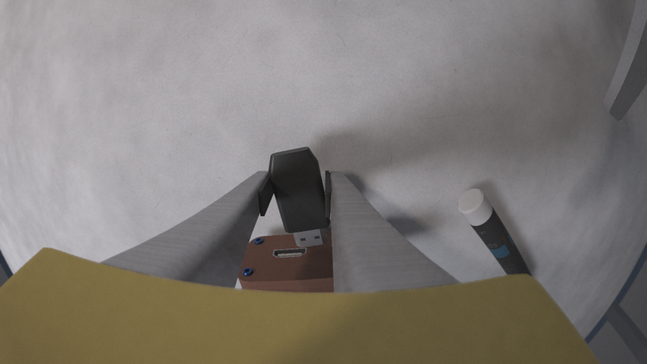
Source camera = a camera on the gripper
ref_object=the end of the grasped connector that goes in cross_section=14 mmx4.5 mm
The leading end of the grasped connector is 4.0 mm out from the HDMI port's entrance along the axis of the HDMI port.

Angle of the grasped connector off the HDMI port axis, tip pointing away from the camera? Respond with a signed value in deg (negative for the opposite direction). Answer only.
-1
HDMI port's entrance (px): (289, 252)
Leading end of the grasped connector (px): (312, 243)
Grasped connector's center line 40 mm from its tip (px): (290, 157)
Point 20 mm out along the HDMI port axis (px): (281, 215)
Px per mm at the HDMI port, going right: 2.2
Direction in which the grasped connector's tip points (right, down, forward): [0.19, 0.91, 0.37]
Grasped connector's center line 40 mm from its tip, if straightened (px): (299, 156)
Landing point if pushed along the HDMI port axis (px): (313, 250)
